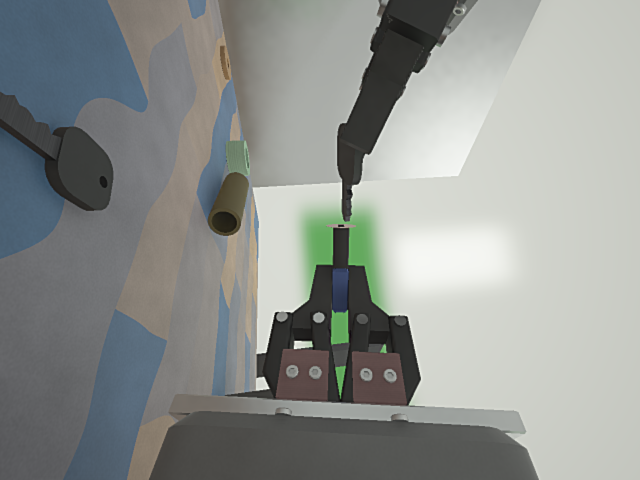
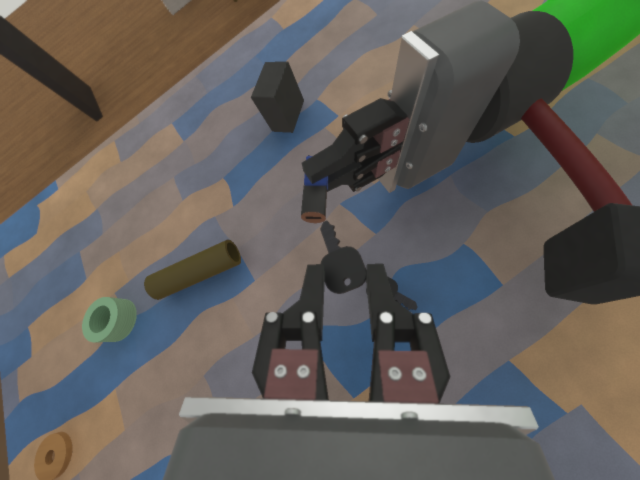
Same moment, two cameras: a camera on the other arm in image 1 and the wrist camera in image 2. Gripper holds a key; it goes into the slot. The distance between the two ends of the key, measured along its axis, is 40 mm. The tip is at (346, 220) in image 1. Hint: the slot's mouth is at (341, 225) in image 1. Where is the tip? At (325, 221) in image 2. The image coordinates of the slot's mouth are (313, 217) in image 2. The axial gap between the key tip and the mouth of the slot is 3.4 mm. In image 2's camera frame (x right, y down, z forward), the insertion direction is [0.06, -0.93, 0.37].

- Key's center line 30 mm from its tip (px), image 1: (348, 151)
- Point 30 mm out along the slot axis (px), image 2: (309, 269)
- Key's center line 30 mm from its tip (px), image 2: (343, 271)
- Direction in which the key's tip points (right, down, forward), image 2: [-0.30, -0.88, 0.38]
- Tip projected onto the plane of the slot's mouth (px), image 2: (326, 216)
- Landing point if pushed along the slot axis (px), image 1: (346, 228)
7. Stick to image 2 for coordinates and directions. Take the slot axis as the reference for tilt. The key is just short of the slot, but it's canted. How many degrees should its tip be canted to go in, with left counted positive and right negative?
-21°
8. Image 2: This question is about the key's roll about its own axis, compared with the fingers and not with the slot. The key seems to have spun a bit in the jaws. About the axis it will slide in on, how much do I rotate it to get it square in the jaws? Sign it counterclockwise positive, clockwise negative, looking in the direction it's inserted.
-17°
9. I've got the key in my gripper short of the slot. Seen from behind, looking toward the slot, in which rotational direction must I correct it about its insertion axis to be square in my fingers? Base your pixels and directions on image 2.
Clockwise
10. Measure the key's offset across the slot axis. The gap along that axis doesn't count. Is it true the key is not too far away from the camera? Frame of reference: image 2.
Yes
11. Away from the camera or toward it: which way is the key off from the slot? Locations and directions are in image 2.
toward
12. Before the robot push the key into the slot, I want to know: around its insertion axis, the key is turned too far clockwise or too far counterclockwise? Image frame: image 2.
Too far counterclockwise
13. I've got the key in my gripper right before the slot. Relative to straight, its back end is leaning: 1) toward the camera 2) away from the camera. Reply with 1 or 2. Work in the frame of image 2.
1
